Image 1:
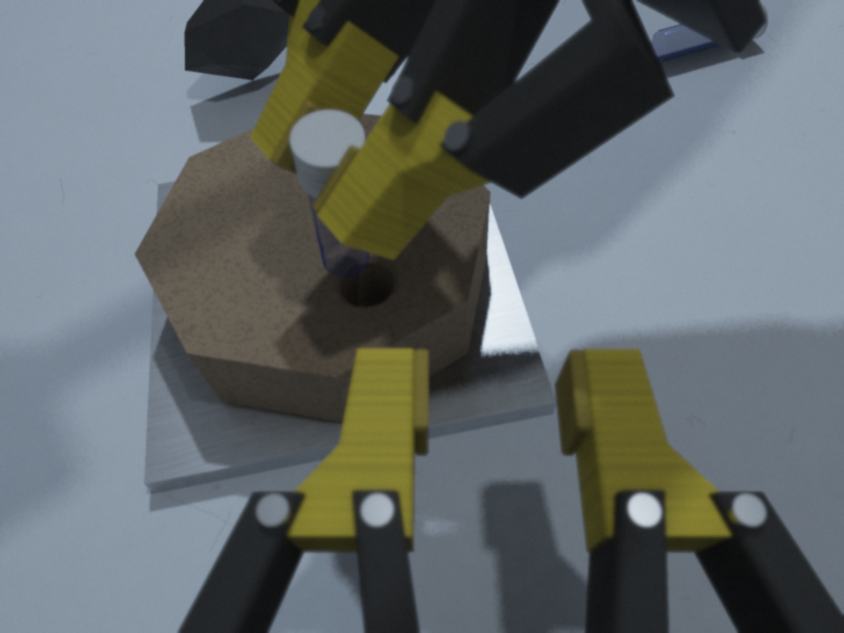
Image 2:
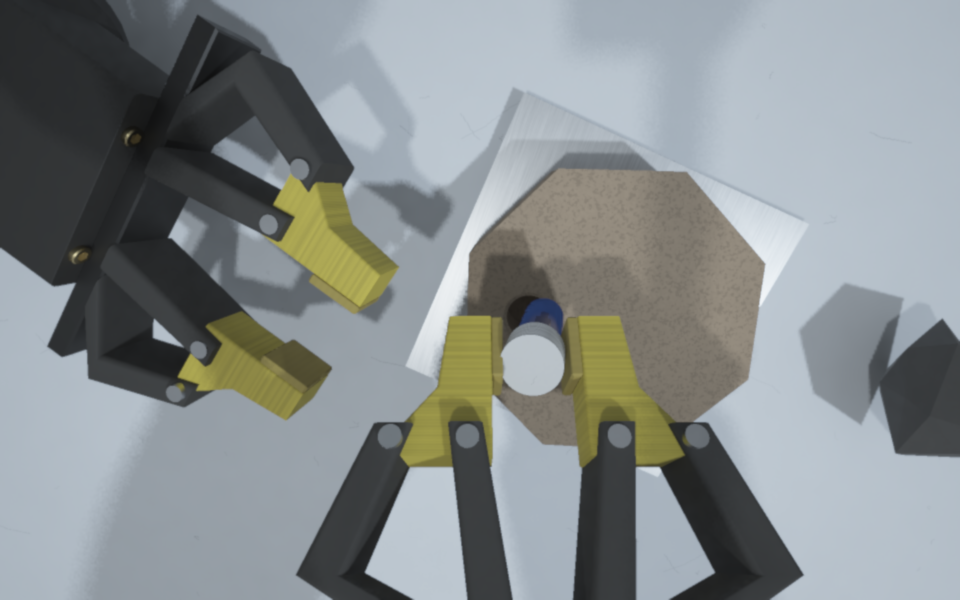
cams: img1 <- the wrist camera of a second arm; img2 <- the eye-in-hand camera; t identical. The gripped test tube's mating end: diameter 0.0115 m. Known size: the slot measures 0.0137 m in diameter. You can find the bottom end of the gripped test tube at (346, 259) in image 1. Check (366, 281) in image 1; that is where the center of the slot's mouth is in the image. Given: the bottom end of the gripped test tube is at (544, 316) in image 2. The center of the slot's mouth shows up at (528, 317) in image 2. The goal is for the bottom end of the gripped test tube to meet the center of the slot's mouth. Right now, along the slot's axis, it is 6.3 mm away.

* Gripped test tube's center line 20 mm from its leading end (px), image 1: (338, 209)

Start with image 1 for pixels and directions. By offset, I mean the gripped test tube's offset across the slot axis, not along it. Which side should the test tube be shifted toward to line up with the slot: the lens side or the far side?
the lens side

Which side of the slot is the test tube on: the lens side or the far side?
the far side
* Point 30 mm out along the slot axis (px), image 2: (532, 348)
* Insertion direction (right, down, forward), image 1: [0.05, 0.55, 0.84]
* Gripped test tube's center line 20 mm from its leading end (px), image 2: (539, 335)

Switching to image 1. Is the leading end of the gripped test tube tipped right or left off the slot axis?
Left

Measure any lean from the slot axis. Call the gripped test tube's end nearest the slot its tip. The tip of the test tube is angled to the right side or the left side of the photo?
It is angled to the left side.
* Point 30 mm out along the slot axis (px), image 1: (348, 196)

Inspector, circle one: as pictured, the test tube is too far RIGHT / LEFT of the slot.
Left

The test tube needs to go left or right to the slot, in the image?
Right

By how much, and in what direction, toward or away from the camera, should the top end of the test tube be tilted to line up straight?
7.0° away from the camera

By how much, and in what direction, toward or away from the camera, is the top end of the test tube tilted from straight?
7.0° toward the camera
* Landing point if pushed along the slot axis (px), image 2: (542, 311)
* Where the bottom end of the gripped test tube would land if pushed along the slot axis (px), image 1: (349, 274)

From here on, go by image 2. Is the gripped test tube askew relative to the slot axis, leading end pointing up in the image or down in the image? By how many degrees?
0.1° down
